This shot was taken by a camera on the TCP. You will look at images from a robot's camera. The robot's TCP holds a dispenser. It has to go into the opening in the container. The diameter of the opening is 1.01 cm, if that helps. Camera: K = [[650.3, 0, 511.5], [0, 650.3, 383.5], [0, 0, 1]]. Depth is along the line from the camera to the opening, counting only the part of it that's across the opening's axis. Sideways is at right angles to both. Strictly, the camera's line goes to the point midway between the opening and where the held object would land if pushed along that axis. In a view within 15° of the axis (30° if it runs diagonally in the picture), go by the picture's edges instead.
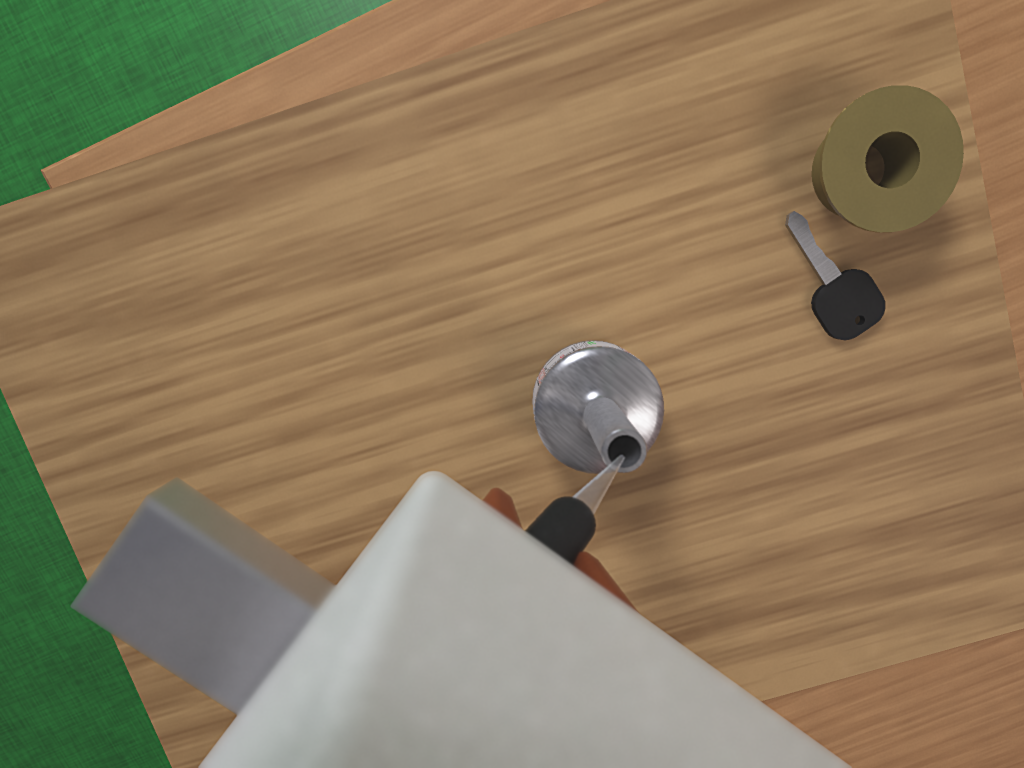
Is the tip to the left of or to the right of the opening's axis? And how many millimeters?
1.6 mm left
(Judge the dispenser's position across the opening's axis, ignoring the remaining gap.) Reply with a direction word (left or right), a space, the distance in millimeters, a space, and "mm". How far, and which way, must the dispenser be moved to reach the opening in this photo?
right 1.6 mm
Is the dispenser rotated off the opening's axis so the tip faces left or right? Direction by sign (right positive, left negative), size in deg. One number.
20.4
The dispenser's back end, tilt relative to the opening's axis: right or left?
left
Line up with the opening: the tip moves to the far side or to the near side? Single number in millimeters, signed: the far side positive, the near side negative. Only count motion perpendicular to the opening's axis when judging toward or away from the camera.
-0.6
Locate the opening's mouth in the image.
(624, 451)
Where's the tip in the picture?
(621, 457)
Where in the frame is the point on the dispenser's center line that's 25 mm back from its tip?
(599, 485)
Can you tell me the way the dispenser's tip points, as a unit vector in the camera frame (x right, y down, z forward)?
[0.39, -0.19, 0.90]
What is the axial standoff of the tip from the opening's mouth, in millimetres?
1.9
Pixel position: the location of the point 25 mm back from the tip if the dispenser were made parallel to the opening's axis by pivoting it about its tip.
(638, 484)
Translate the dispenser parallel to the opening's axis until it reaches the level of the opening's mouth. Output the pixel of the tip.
(620, 455)
